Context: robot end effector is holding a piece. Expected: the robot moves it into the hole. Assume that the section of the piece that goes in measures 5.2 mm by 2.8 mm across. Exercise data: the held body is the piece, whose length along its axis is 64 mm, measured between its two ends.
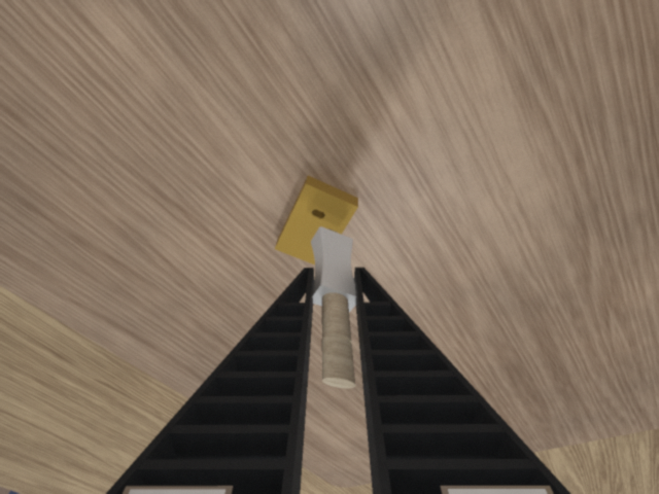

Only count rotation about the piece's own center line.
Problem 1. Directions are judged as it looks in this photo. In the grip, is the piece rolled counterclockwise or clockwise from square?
Clockwise
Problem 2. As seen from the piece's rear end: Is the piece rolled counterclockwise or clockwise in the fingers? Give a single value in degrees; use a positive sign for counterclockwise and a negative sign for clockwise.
-28
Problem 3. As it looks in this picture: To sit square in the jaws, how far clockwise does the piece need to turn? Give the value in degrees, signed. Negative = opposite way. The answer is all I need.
-28
